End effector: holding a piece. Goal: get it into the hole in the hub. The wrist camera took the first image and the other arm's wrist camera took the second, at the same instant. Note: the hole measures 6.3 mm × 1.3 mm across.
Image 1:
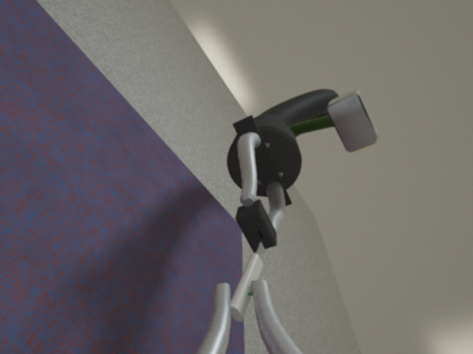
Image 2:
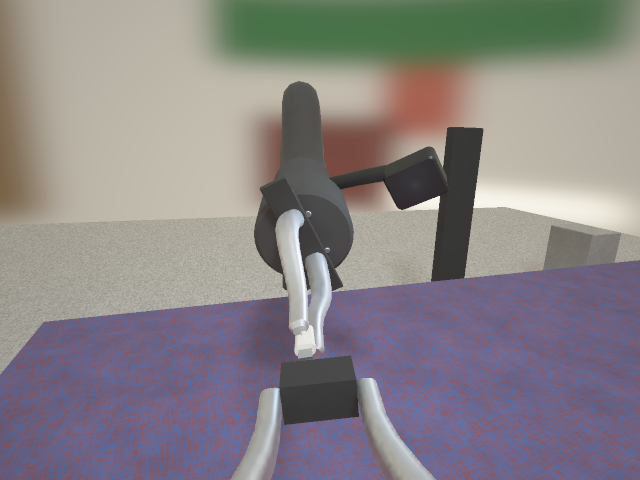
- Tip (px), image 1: [262, 246]
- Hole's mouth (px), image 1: [260, 234]
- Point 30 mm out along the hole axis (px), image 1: [258, 268]
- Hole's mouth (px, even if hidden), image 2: [312, 370]
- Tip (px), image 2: [305, 358]
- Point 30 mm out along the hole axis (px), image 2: [310, 330]
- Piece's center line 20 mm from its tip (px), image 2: [304, 344]
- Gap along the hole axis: 7.9 mm
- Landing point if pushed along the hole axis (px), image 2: [305, 370]
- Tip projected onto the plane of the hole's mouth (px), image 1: [262, 238]
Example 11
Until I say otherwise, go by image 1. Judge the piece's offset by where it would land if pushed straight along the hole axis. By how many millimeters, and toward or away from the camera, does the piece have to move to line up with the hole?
2.3 mm toward the camera.
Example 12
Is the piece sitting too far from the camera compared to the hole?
Yes
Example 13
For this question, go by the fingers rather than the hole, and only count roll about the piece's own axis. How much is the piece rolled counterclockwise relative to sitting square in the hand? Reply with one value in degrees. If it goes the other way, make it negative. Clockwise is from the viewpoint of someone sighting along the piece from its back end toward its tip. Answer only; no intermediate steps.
+21
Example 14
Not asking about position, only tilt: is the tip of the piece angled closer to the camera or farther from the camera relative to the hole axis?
Closer
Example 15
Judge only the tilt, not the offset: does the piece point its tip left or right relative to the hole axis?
Right
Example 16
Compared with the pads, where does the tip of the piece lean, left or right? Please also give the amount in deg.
23 degrees right
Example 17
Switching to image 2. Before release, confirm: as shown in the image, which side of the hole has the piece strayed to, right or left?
Left
